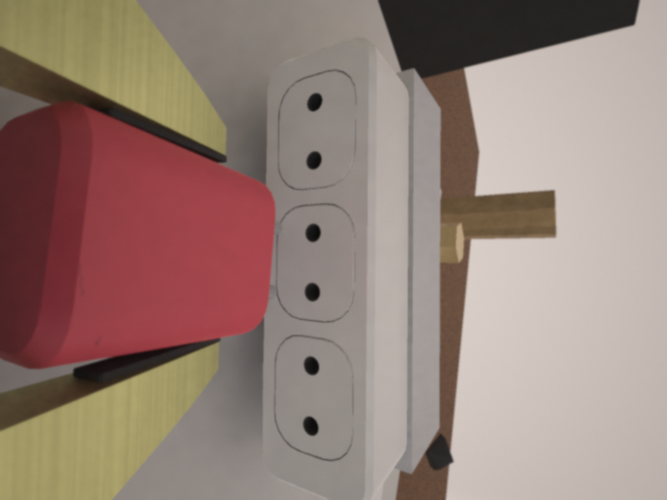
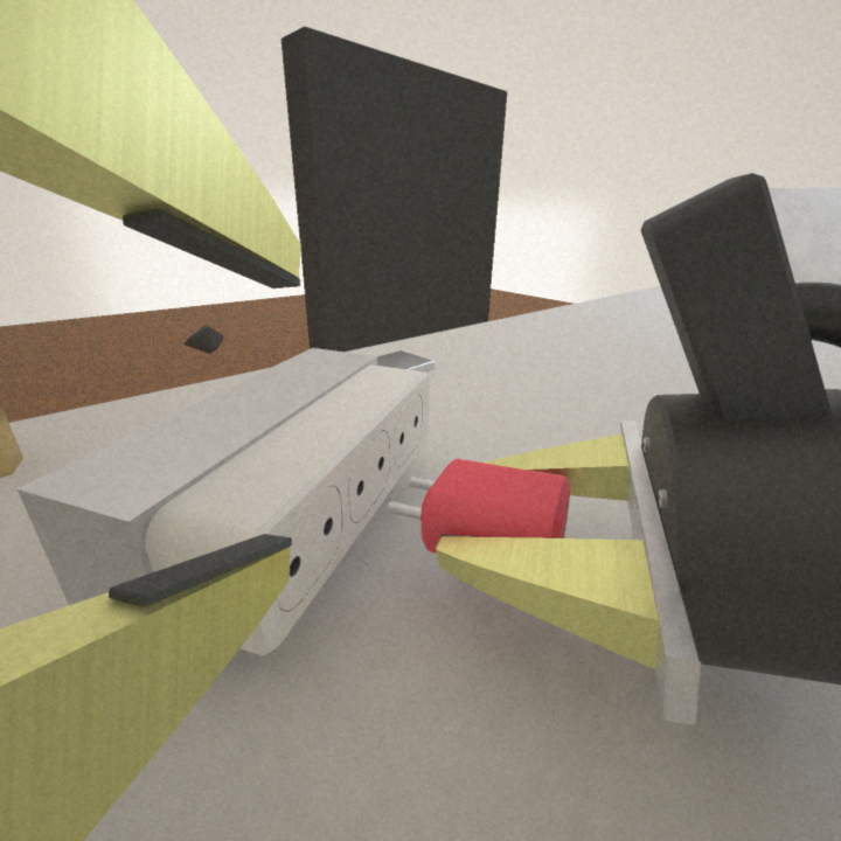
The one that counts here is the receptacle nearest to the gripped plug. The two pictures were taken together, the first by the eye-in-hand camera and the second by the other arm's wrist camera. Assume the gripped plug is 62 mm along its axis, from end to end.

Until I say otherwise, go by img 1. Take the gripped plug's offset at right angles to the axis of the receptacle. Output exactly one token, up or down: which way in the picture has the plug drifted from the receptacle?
up

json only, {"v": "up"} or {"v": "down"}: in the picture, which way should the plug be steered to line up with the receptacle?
{"v": "down"}

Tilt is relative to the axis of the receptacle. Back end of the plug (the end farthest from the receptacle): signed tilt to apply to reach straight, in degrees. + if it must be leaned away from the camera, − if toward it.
4.1°

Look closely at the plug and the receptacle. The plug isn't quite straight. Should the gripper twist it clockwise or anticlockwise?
anticlockwise

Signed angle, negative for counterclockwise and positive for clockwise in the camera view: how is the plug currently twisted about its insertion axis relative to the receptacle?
1.6°

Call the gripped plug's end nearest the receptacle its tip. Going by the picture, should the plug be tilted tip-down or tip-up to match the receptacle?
tip-up

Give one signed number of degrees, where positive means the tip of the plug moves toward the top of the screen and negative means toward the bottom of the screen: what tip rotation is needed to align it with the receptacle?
4.0

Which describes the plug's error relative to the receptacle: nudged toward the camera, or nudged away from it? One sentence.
It's nudged away from the camera.
